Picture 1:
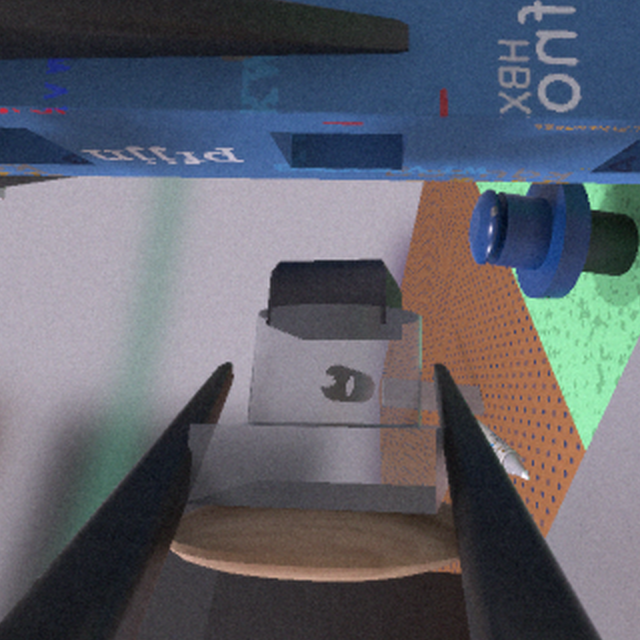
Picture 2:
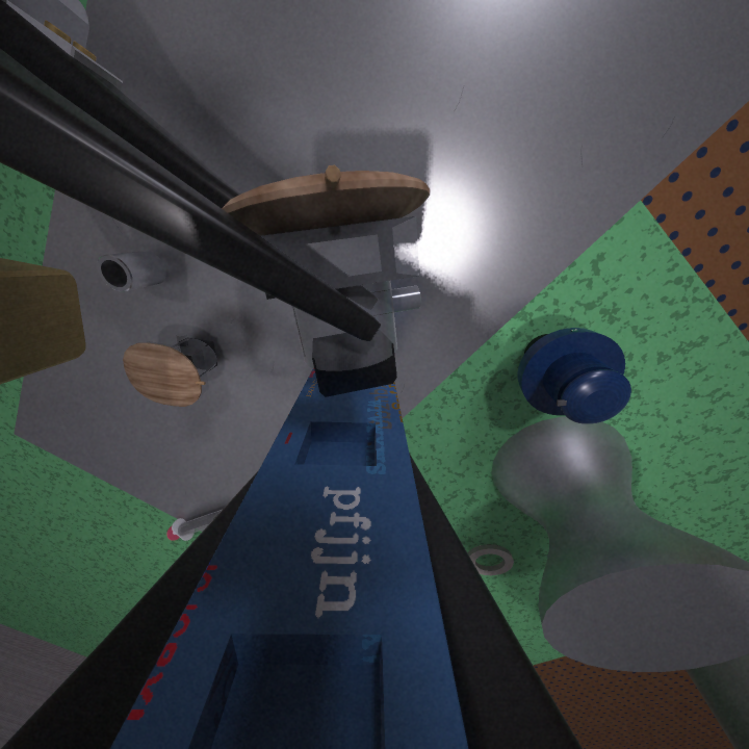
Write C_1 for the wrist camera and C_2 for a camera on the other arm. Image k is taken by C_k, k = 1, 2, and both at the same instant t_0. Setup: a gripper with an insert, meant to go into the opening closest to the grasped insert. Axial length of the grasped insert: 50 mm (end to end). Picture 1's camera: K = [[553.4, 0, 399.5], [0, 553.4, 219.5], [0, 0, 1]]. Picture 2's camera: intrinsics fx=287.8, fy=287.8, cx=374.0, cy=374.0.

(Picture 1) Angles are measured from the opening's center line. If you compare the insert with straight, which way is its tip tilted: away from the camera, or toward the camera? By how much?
Away from the camera, 10 degrees
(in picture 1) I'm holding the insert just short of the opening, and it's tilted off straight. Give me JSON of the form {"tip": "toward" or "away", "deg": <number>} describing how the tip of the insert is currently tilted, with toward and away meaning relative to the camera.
{"tip": "away", "deg": 10}
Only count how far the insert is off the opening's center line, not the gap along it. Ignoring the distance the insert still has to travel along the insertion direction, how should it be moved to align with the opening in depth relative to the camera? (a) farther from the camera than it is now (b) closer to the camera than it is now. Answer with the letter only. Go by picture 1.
b
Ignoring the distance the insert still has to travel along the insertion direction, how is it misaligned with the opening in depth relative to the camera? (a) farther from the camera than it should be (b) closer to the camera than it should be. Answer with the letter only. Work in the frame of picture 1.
a
